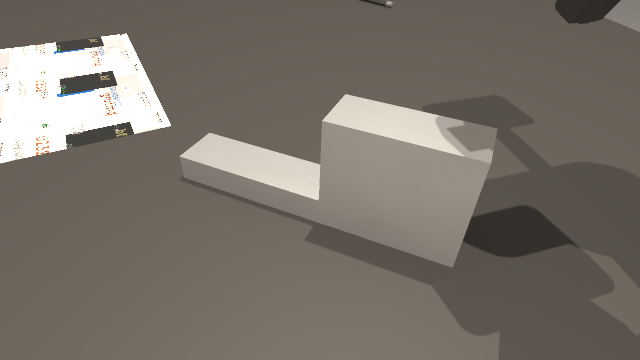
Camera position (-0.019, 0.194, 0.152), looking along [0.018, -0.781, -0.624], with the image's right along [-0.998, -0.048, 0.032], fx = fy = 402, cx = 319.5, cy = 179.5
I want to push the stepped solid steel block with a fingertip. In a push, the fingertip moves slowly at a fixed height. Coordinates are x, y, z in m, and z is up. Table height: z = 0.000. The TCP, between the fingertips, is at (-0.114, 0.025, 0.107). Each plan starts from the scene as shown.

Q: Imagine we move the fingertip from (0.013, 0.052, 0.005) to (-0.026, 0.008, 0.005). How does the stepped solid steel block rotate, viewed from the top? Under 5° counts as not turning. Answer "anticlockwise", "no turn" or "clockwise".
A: clockwise

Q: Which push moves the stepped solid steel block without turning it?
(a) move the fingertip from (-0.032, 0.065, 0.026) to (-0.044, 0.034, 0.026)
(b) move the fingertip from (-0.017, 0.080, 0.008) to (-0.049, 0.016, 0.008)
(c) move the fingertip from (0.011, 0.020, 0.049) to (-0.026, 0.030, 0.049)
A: (c)
